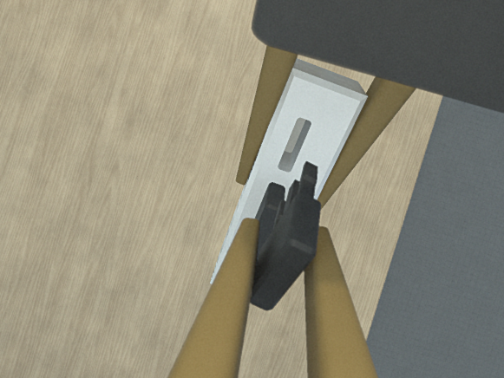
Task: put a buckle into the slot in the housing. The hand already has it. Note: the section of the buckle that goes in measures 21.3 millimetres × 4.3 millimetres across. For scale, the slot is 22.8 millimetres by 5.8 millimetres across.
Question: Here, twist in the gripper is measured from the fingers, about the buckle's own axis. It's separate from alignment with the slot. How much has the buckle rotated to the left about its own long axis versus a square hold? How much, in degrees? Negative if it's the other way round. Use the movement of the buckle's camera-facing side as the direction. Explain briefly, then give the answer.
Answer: Across its tip, its midline runs from (292,182) to (304,188)
Square in the fingers, that would run from (291,184) to (304,187)
So it's rolled about 20° to the right
Answer: -20
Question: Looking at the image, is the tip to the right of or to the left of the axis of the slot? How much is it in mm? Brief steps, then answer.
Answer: Tip at (298,185), slot at (294,145)
Gap along the axis ≈ 27.6 mm
Pushed straight in, it lands at (298,153)
Its miss has a component of 5.0 px to the right
Scale that way ≈ 2.58 px/mm
Offset = 5.0 / 2.58 = 1.9 mm
Answer: Right, 1.9 mm
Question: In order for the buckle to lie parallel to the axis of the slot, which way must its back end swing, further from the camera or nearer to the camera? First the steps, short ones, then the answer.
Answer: If it were straight, the buckle would be seen about 27° from end-on
It's seen about 33° from end-on
Its back end leans 33 - 27 = 6° further from the camera, so its tip points nearer to the camera
Answer: Nearer
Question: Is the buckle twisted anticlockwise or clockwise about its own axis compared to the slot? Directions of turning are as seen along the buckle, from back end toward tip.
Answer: Clockwise
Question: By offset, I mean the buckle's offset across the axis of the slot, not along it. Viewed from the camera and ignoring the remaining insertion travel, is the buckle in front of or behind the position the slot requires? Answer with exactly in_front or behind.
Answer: behind
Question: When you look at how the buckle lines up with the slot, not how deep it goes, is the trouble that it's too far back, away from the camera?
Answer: Yes
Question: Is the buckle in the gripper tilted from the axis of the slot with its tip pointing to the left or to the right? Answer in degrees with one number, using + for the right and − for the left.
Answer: 6
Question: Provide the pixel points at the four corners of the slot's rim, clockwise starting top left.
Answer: (298,116), (312,121), (290,173), (276,168)
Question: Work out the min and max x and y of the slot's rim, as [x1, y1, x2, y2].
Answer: [276, 116, 312, 173]
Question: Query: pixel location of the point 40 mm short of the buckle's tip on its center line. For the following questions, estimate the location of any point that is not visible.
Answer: (279,277)
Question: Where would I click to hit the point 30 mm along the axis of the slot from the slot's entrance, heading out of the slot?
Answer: (292,180)
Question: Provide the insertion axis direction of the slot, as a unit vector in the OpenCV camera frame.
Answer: [0.11, -0.46, 0.88]
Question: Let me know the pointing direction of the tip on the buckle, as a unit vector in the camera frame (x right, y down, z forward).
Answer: [0.20, -0.54, 0.82]
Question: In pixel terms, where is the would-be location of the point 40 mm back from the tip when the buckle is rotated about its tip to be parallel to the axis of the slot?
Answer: (296,265)
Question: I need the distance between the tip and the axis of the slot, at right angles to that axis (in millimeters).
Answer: 3.7 mm
